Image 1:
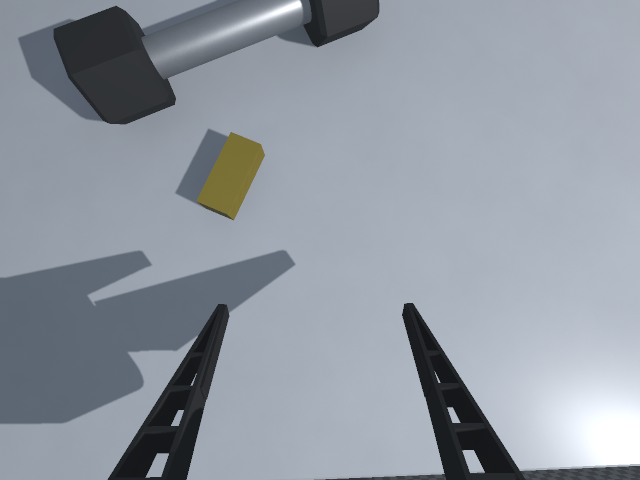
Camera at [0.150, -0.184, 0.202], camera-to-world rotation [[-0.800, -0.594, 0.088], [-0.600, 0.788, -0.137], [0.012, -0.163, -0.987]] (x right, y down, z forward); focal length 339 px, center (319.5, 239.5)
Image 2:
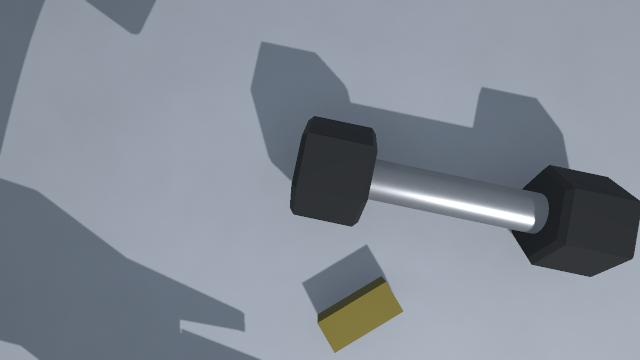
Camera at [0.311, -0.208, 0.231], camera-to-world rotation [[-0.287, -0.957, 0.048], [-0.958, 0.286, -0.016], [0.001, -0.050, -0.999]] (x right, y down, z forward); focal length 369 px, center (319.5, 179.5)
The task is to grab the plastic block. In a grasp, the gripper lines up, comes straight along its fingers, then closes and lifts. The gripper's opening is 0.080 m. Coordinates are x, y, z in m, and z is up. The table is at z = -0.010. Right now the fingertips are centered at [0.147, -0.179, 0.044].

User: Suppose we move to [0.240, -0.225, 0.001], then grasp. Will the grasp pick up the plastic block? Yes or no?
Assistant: Yes

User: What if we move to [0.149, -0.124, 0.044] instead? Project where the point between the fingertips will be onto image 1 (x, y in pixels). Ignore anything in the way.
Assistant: [235, 409]

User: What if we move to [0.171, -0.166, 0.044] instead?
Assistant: [255, 300]
